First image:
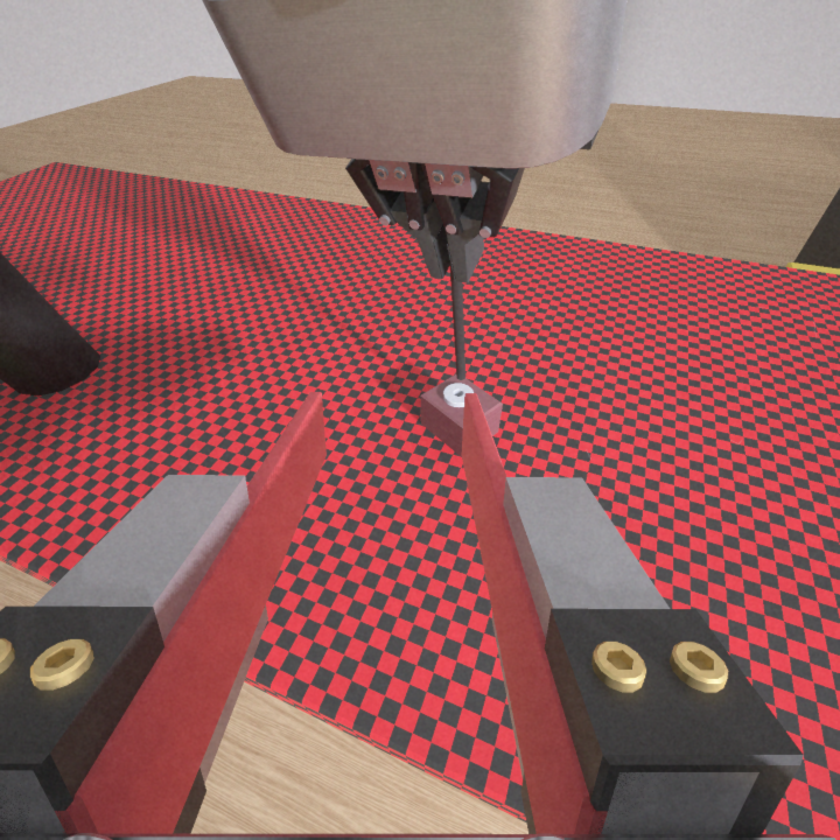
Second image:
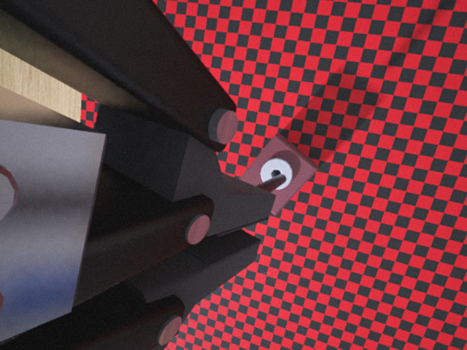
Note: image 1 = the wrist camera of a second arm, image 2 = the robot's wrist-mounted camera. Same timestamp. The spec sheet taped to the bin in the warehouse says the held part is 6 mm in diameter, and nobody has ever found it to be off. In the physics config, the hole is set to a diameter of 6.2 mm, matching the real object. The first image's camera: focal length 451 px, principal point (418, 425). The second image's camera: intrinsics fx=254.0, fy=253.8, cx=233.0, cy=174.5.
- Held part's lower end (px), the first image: (461, 376)
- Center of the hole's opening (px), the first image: (458, 392)
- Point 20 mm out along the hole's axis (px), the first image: (459, 369)
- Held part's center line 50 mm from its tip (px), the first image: (458, 314)
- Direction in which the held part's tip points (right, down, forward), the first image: [0.11, 0.60, 0.79]
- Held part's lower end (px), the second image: (281, 178)
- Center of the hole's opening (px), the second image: (276, 174)
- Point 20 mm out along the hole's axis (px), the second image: (272, 180)
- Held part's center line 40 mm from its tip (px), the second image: (263, 189)
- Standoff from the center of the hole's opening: 10.5 mm
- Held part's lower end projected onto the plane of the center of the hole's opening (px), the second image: (282, 175)
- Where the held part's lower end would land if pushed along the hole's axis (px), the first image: (460, 388)
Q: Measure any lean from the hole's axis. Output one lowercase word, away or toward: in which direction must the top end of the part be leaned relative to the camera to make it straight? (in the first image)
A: away
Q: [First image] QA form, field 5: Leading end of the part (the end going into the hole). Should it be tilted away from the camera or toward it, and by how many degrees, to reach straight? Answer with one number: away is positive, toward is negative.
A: -7°
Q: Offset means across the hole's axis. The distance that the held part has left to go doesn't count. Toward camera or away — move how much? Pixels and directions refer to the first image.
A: 4.0 mm toward the camera.
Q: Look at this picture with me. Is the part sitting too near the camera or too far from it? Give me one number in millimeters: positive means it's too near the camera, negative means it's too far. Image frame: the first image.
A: -4.0 mm
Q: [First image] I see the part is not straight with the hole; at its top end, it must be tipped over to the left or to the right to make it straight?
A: It must be tipped to the right.
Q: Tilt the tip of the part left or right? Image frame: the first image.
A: Left
